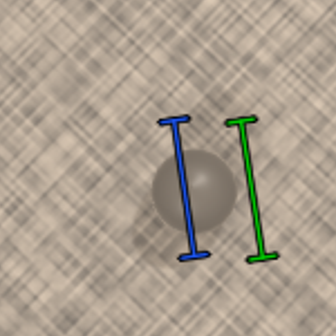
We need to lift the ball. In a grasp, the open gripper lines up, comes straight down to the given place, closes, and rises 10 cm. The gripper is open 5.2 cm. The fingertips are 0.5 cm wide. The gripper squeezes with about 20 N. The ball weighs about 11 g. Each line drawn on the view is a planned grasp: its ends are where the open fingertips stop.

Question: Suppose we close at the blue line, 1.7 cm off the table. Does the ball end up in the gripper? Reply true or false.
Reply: true
